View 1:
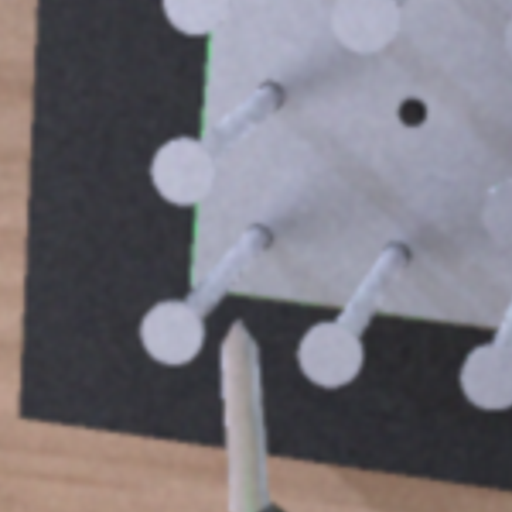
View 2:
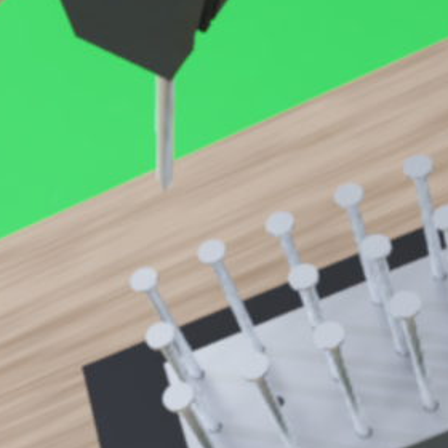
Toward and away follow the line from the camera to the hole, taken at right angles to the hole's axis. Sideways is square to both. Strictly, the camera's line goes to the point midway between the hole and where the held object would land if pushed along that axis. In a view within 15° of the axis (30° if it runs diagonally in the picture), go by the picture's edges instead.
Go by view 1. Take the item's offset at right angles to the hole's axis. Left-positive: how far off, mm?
1.8 mm
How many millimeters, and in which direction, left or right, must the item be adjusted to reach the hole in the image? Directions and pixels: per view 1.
1.8 mm, right
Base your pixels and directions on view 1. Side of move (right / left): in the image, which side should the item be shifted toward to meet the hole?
Right
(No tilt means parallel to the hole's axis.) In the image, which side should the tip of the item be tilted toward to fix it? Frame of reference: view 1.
Right
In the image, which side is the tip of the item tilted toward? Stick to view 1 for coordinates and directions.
Left
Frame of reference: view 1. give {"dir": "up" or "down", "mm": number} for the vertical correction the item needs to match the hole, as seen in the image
{"dir": "up", "mm": 2.1}
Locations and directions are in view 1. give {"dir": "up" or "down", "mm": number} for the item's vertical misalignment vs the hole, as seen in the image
{"dir": "down", "mm": 2.1}
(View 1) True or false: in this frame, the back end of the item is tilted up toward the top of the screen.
False
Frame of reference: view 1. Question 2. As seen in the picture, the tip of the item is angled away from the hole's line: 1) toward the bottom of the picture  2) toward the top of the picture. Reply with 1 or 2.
2
